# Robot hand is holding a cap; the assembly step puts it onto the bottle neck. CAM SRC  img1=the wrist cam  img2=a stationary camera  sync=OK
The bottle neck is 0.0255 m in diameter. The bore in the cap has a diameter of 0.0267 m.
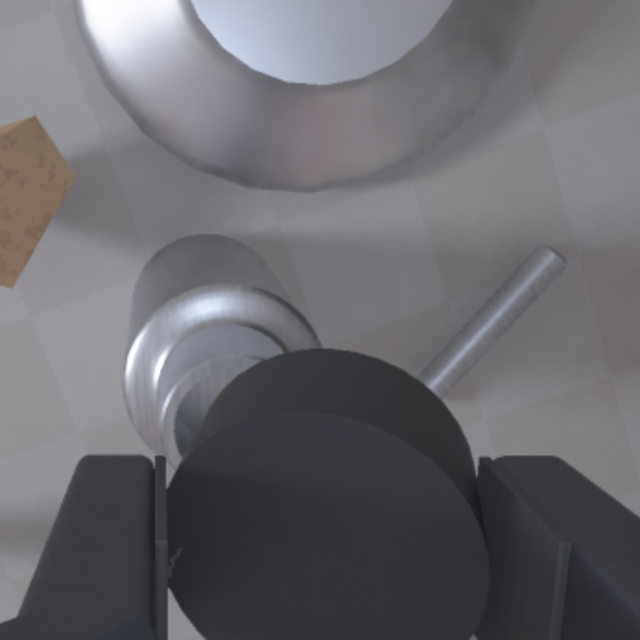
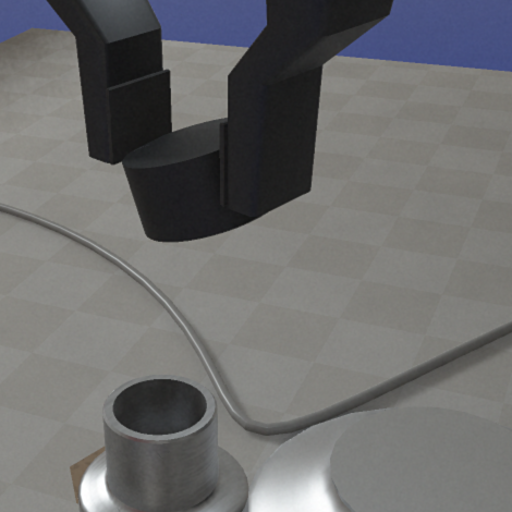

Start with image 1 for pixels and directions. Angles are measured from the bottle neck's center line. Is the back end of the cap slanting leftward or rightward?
It slants leftward.

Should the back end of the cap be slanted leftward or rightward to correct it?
It should be slanted rightward.

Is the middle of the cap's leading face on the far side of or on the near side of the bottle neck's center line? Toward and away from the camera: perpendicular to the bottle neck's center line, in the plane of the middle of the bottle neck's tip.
near side

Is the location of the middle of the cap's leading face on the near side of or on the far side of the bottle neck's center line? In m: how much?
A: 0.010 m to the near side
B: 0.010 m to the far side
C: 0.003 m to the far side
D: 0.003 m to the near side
A

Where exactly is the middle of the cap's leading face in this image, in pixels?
(329,475)

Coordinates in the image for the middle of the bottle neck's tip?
(237,429)

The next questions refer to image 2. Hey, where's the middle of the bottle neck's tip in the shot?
(159,405)

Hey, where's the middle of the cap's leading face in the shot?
(213,213)

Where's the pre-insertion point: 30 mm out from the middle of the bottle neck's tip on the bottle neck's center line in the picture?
(154,287)

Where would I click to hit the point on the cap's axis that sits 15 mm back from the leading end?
(193,144)

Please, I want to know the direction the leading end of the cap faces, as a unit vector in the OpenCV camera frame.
[0.29, 0.91, 0.29]

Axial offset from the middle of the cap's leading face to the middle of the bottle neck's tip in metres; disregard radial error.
0.044 m

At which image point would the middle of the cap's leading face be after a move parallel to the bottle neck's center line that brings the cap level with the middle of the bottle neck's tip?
(216,391)

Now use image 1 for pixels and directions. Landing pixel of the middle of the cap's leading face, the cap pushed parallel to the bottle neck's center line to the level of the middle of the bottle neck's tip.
(272,356)
